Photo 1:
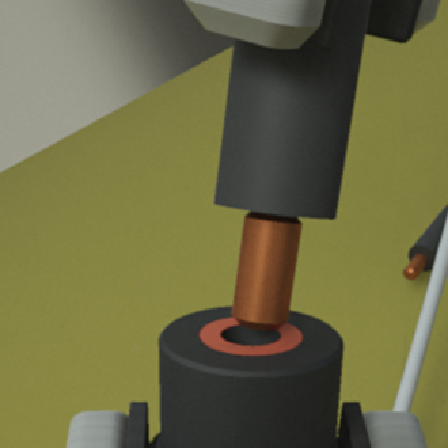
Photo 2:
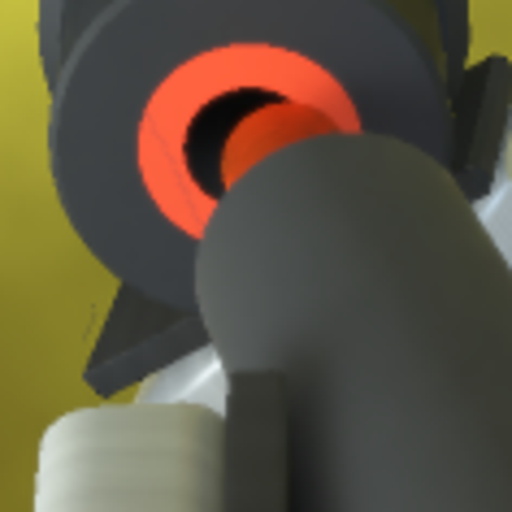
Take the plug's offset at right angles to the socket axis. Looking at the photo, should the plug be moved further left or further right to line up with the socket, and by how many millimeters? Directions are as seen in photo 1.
Further left, 0.7 mm
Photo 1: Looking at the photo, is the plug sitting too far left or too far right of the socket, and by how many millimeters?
Too far right, 0.7 mm
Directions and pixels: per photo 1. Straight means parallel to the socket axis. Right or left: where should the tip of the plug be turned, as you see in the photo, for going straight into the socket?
right
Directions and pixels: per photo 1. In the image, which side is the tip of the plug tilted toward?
Left
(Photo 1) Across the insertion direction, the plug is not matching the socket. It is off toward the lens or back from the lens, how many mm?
Back from the lens, 1.1 mm.
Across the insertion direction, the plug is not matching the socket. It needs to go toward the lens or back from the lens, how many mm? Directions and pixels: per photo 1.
Toward the lens, 1.1 mm.
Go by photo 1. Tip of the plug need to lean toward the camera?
No
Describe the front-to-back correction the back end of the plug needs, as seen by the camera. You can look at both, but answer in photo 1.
Leaning toward the camera
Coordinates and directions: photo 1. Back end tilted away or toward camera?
away
